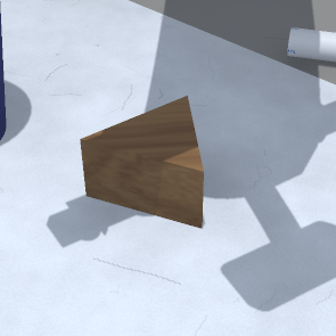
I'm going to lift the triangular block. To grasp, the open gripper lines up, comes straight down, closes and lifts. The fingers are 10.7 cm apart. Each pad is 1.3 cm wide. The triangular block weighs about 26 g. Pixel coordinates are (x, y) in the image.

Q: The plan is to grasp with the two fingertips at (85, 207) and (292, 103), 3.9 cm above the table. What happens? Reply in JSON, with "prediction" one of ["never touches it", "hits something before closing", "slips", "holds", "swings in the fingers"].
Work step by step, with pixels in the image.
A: Way in: clear.
Between the pads: nothing. They close 0.6 cm short of it.
Answer: {"prediction": "never touches it"}
